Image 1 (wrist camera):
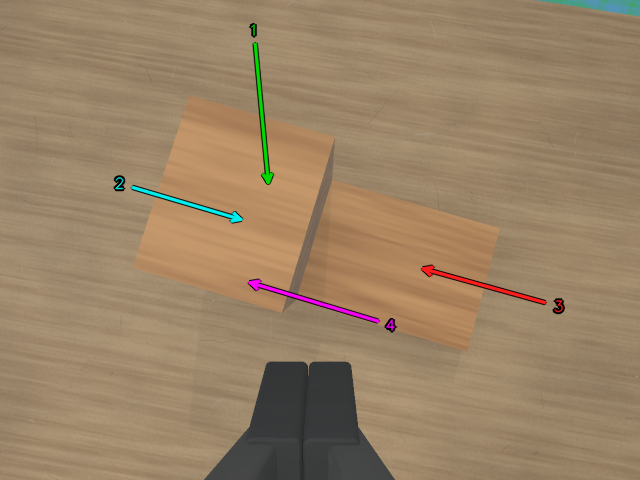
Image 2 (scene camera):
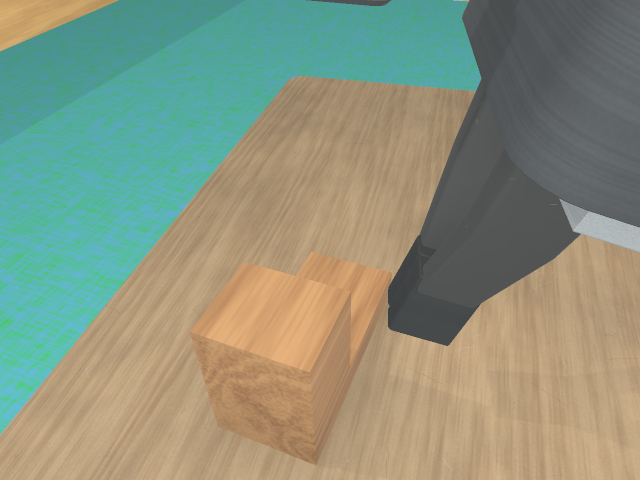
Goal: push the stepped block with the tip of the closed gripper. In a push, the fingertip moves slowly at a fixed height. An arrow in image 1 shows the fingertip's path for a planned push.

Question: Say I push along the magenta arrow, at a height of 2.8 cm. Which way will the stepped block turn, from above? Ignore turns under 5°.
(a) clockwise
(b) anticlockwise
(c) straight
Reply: a
